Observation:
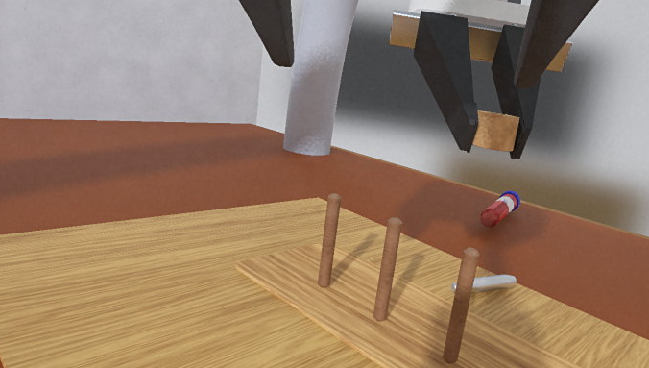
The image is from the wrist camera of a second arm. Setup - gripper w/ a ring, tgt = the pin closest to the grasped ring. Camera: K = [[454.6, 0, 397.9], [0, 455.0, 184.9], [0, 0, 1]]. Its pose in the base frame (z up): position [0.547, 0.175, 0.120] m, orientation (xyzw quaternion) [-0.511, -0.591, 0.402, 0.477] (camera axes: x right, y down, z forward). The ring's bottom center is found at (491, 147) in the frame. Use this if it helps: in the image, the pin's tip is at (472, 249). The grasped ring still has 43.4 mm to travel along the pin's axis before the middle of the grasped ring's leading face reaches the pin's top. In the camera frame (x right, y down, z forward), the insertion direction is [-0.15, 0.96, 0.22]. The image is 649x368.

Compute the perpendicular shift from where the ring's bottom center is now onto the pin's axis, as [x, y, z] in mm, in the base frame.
[4.1, -0.4, 0.0]
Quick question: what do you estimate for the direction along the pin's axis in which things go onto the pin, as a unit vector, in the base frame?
[0.00, 0.00, -1.00]
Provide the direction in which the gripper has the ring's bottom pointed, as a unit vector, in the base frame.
[0.00, 0.00, -1.00]
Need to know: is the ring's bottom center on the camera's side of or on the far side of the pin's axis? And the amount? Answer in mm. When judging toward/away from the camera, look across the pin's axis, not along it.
far side, 4.1 mm
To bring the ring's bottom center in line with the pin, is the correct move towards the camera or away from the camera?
towards
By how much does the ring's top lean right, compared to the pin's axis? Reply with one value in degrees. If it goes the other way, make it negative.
0.0
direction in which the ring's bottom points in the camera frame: [-0.15, 0.96, 0.22]
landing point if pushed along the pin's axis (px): (471, 246)
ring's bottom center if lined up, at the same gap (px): (492, 148)
